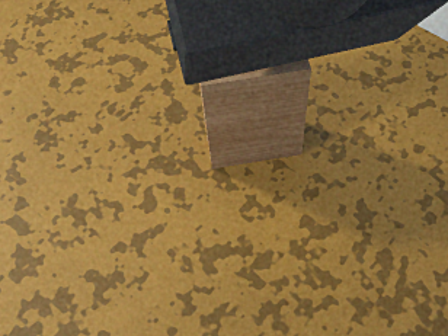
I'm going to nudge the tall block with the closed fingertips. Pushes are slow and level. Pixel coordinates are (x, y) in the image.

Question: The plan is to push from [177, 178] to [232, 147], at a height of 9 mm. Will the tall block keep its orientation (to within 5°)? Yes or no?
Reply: Yes
